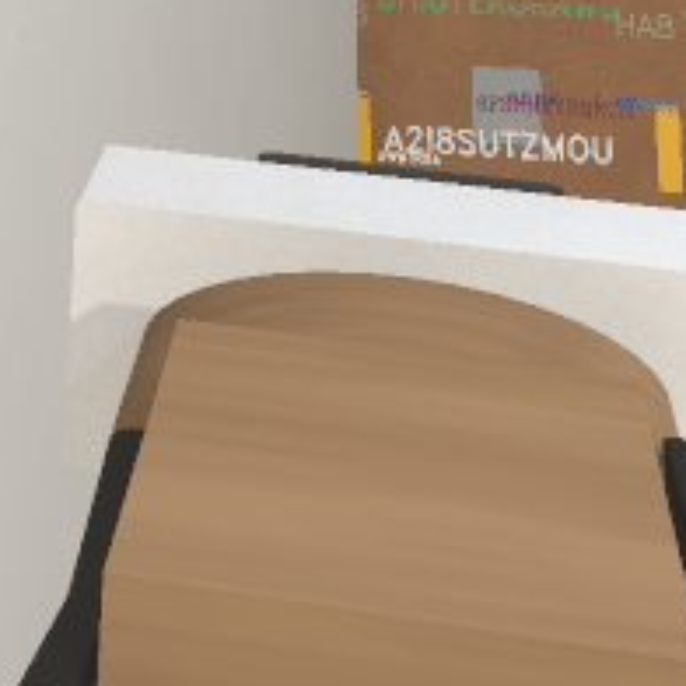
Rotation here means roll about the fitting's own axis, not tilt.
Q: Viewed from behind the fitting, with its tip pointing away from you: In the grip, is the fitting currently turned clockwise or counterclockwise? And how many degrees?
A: 5° clockwise
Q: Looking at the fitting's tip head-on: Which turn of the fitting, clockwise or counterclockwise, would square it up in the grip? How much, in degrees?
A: 5° clockwise
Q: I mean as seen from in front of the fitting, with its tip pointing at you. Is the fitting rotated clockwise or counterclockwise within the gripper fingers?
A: counterclockwise
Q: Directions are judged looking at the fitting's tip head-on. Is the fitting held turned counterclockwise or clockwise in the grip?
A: counterclockwise
